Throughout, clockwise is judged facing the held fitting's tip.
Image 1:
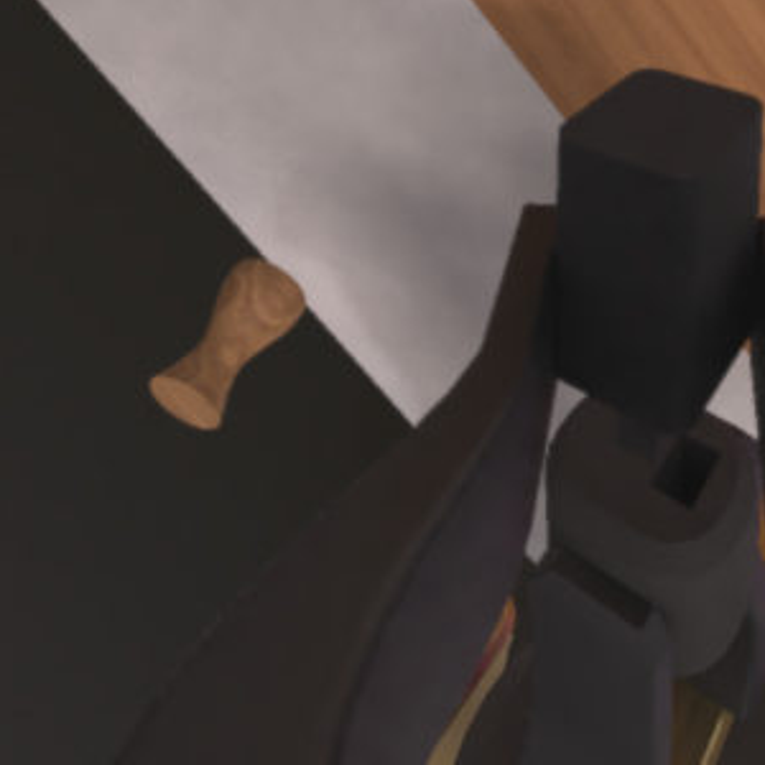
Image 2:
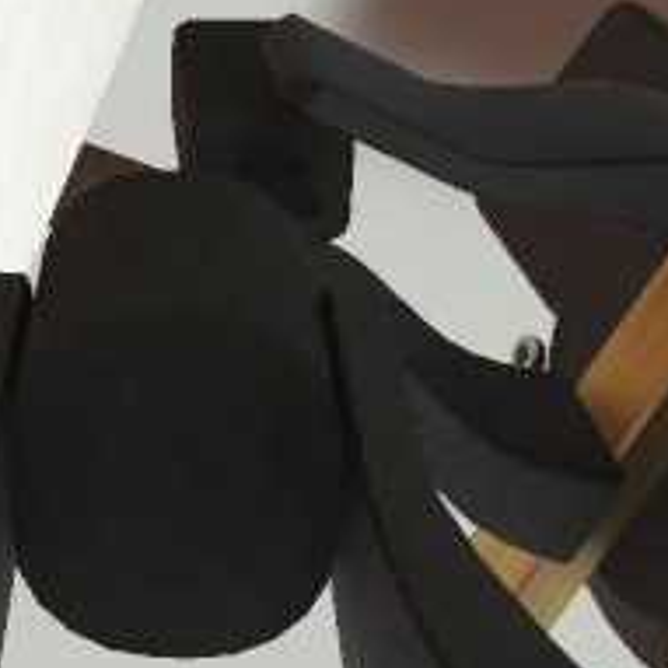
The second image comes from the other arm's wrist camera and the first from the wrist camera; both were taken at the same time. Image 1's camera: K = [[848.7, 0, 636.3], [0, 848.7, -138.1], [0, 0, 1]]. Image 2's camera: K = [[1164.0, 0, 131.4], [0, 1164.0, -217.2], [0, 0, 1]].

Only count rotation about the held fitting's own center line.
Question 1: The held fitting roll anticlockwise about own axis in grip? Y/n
yes
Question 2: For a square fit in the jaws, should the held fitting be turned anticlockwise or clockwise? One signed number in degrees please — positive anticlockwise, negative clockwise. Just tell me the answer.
-28
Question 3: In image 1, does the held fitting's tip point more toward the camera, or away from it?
away
